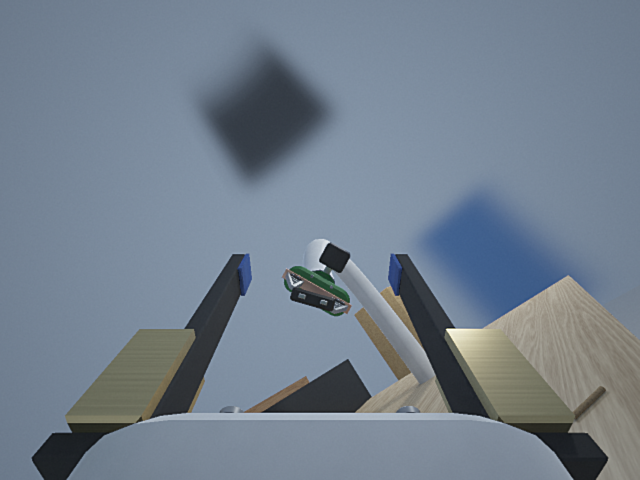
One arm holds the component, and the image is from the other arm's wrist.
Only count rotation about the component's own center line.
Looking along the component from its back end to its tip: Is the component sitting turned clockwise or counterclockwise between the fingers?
Clockwise
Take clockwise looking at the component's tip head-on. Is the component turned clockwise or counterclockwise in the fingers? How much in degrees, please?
Counterclockwise, 13°
